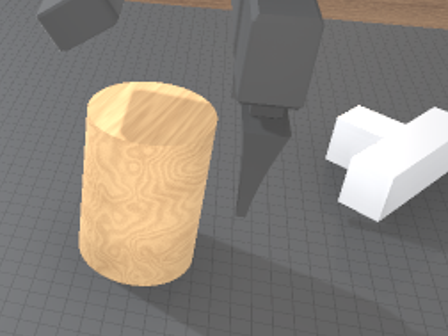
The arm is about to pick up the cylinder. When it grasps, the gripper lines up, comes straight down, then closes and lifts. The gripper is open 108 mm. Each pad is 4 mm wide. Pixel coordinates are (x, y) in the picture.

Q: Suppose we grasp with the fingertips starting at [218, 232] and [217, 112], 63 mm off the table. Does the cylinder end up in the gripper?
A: No.
